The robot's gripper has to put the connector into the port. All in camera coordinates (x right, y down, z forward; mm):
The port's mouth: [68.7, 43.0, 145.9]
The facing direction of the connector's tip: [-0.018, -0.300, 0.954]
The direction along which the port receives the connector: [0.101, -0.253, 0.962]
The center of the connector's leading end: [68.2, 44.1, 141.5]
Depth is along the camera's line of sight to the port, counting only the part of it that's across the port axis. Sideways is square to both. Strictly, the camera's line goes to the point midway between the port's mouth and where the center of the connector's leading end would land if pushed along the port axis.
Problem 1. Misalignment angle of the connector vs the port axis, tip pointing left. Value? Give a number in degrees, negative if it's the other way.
+4

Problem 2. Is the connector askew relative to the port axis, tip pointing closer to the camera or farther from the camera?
Closer

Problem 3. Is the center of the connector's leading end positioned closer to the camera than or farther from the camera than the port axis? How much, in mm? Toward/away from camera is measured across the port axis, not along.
0.1 mm closer
